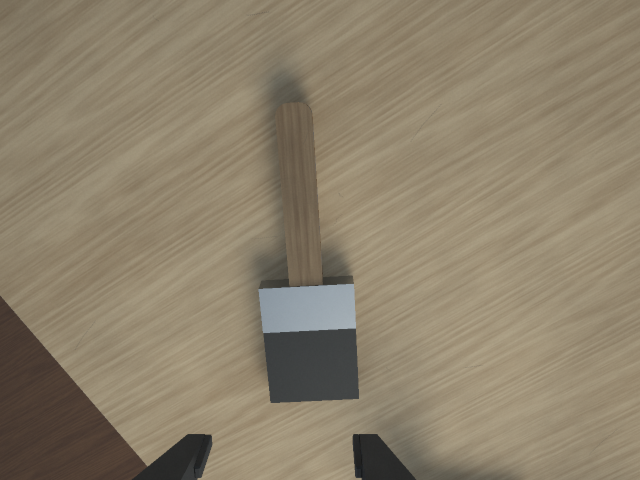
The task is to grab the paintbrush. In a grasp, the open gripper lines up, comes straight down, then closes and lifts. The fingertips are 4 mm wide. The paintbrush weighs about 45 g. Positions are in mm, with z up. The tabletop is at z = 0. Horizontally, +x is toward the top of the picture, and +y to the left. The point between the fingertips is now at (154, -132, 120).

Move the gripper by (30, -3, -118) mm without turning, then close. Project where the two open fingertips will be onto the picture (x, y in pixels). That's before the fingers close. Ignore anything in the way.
(263, 248) and (347, 247)

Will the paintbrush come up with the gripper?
Yes.

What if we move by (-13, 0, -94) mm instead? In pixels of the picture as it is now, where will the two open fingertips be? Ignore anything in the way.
(254, 339) and (342, 339)
